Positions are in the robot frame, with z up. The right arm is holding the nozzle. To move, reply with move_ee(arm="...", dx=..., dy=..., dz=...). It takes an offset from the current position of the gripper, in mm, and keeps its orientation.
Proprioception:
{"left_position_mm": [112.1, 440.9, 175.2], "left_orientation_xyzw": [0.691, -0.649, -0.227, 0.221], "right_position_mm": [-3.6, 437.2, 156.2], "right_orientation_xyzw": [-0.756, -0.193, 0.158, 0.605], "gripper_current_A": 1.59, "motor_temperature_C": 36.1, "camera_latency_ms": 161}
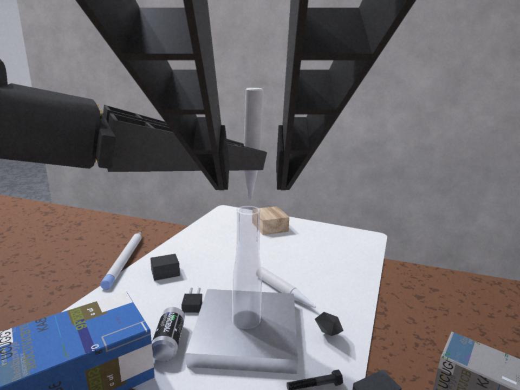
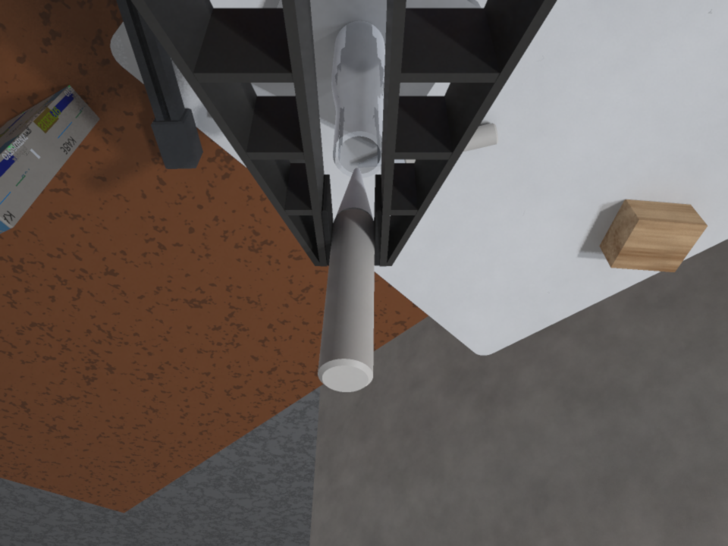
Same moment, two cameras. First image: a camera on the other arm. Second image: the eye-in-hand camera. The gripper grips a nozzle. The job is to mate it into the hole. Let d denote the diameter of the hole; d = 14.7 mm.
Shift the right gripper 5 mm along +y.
move_ee(arm="right", dx=0.0, dy=5.0, dz=0.0)
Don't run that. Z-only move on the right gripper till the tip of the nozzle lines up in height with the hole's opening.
move_ee(arm="right", dx=0.0, dy=0.0, dz=-8.9)
